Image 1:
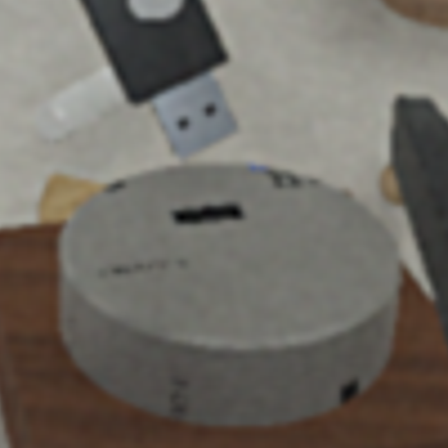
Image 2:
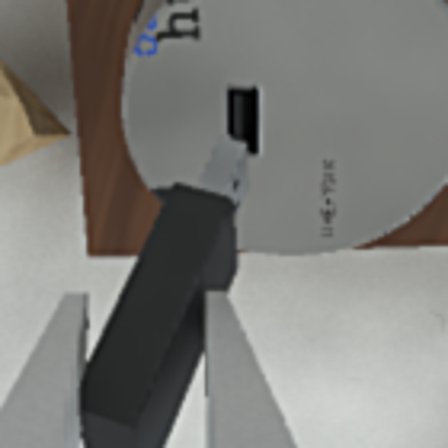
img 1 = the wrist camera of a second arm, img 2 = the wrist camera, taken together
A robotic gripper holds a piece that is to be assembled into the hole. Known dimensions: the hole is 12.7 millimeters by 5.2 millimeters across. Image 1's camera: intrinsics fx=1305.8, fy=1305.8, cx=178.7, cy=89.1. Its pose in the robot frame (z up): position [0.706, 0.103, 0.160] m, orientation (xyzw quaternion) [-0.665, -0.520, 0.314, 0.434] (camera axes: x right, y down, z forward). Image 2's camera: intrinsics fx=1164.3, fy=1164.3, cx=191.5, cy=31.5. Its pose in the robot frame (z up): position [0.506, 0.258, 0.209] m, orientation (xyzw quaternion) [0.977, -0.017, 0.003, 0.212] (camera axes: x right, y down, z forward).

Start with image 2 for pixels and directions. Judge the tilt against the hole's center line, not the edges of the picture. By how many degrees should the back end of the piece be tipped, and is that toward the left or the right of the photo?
24°, toward the right.
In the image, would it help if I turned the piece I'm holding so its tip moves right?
No
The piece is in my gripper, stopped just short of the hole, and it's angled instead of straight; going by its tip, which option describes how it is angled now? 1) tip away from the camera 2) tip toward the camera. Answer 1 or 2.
2
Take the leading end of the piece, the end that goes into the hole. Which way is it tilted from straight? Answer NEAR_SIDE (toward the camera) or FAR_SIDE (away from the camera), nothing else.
NEAR_SIDE
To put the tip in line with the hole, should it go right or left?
Right
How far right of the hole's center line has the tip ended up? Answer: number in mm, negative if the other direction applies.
-2.0
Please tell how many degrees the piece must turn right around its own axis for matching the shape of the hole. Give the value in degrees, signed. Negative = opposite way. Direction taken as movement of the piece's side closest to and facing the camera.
-2
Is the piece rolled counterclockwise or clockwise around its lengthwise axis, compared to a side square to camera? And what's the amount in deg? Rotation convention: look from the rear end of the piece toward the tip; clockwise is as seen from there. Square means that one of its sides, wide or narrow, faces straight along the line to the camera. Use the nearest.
Counterclockwise, 16°
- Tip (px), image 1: (207,144)
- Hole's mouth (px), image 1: (208,214)
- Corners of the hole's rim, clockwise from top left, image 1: (169,210), (237,203), (246,218), (177,225)
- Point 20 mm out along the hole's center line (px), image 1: (213,114)
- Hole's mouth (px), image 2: (243,121)
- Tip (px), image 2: (234,162)
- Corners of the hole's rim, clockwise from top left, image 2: (226,87), (259,86), (259,154), (228,155)
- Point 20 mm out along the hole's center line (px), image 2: (250,186)
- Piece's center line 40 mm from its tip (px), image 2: (134,391)
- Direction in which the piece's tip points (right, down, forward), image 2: [0.36, -0.69, 0.62]
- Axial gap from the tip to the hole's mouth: 13.0 mm
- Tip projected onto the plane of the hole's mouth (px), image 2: (231,122)
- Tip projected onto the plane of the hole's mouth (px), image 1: (204,208)
